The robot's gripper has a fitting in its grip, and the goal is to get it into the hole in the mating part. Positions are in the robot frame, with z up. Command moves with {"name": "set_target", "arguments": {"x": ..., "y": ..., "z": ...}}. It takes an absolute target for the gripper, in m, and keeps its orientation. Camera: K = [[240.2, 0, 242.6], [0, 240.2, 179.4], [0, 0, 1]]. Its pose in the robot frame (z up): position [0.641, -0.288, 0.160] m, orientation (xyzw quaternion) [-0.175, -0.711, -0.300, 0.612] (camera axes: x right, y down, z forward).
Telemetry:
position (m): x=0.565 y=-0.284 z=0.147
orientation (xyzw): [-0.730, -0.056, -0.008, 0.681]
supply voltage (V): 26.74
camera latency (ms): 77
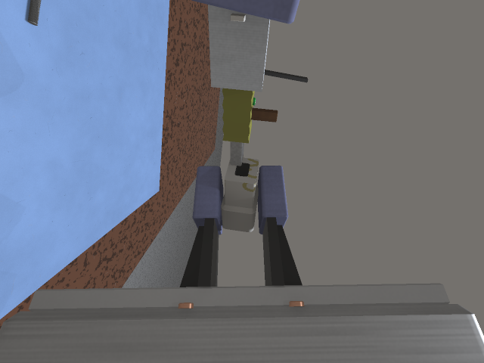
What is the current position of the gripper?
x=0.565 y=-0.284 z=0.147
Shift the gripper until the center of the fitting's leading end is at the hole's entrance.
{"name": "set_target", "arguments": {"x": 0.570, "y": -0.284, "z": 0.150}}
